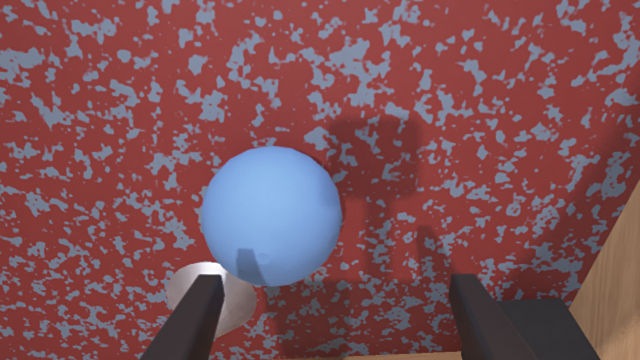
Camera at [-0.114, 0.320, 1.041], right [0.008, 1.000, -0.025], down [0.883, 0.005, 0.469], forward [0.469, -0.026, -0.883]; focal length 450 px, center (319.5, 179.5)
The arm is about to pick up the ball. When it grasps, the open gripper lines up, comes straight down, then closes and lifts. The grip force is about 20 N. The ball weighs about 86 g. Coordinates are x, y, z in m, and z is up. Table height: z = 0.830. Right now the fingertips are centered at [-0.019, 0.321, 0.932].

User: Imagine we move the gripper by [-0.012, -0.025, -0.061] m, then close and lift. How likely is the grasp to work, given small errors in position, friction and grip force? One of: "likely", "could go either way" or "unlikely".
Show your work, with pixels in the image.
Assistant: Open fingertips: [193, 166] and [360, 165]
Their height above the table: 0.041 m
Way in: clear.
The fingers overlap it by 0.013 m from their tips.
They only catch its edge, so the first finger pushes it aside.
Answer: unlikely
